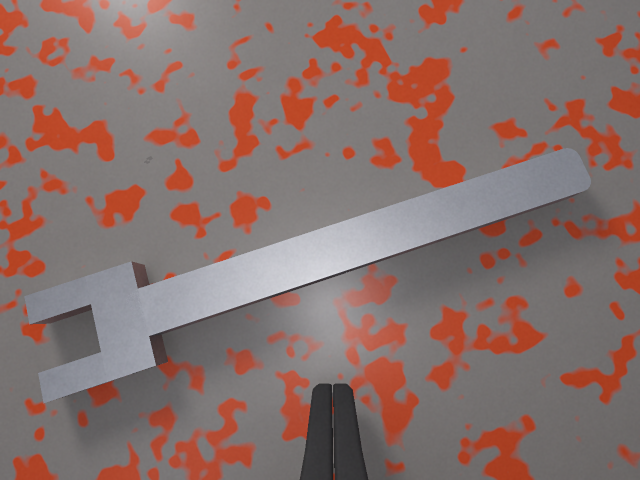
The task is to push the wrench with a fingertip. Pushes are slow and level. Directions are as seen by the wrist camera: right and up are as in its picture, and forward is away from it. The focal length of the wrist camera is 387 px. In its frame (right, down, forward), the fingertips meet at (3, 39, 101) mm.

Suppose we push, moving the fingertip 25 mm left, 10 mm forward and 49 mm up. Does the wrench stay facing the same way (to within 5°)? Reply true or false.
false

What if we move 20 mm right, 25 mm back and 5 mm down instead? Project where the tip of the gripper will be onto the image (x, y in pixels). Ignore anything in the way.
(438, 464)
